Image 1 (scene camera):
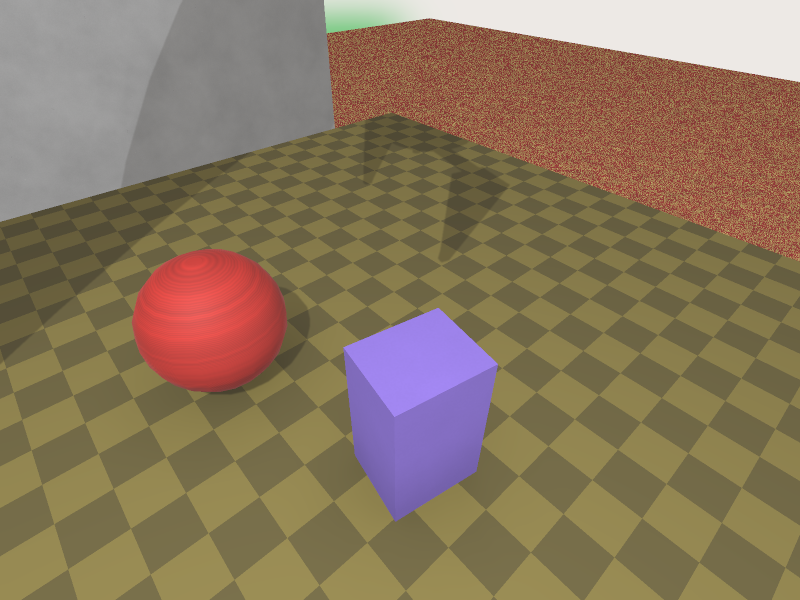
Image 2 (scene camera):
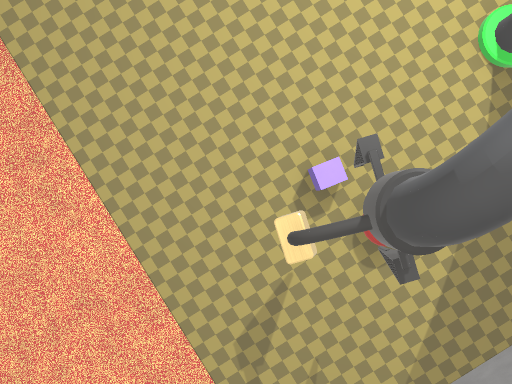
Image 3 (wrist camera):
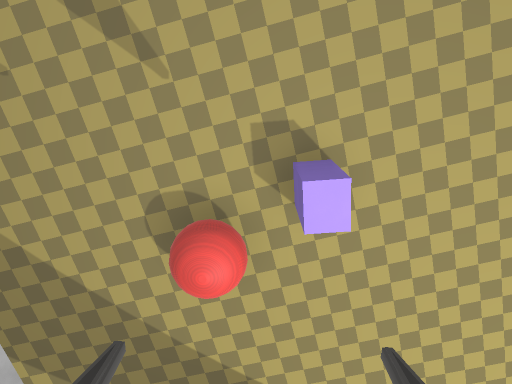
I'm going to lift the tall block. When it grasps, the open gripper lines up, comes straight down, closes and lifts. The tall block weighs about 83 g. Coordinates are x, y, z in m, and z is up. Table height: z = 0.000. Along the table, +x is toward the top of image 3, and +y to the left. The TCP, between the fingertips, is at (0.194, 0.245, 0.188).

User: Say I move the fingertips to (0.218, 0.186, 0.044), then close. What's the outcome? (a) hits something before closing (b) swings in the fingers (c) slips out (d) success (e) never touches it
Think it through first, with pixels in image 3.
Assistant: Open fingertips: (271, 183) and (395, 186)
Their height above the table: 0.044 m
Way in: clear.
The fingers overlap it by 0.023 m from their tips.
Width at the pads: 0.033 m
Once gripped, the pads press on it head-on.
Weight: about 83 g
Center of mass: (318, 193), 0.010 m horizontally from the middle of where it's gripped
The pads can hold that.
Answer: d
